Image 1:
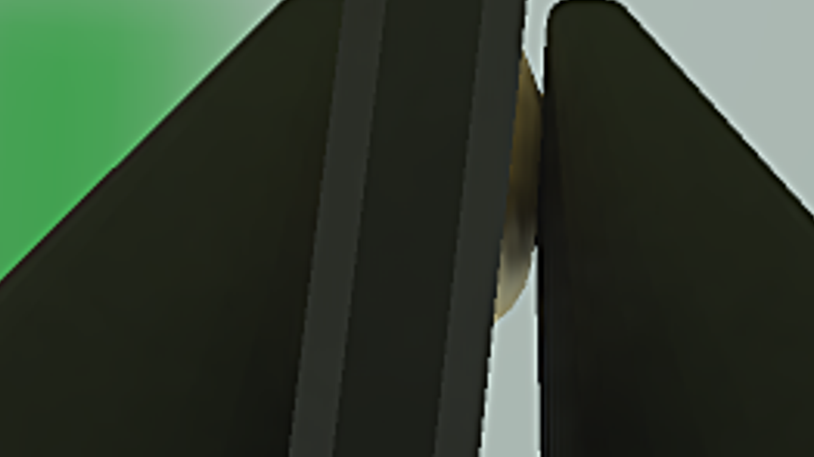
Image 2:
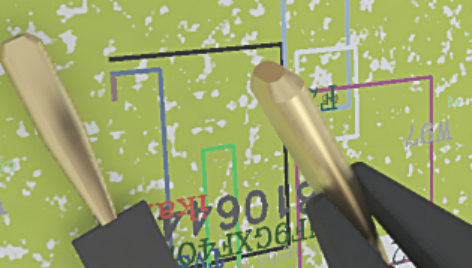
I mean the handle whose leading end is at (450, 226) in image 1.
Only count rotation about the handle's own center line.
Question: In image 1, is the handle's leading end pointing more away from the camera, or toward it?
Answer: Away
